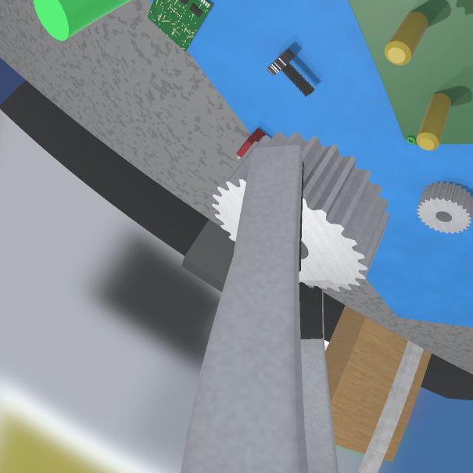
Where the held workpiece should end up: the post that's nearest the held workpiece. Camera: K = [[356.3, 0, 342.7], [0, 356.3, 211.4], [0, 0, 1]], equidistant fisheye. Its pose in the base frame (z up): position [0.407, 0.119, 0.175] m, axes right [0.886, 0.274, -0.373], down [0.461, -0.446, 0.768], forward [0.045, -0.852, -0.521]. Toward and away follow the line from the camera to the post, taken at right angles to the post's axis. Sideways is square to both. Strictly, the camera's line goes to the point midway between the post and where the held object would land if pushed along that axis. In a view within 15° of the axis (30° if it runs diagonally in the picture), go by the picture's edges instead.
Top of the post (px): (396, 55)
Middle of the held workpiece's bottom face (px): (313, 195)
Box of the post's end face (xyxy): [387, 47, 405, 63]
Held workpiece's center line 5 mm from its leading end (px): (305, 209)
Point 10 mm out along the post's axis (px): (389, 67)
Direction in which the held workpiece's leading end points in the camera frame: [0.37, -0.73, 0.57]
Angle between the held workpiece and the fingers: 24°
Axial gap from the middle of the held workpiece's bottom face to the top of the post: 77.6 mm
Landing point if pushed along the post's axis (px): (394, 55)
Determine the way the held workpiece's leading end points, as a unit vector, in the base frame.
[0.02, -0.06, -1.00]
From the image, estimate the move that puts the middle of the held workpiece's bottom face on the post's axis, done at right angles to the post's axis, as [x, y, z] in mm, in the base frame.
[0.7, 0.2, 0.0]
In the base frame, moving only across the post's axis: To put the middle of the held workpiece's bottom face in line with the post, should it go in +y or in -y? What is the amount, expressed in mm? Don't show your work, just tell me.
+y, 0.2 mm
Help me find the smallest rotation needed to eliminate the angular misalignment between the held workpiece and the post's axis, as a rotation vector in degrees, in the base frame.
[3, 1, 0]
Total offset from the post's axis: 0.8 mm
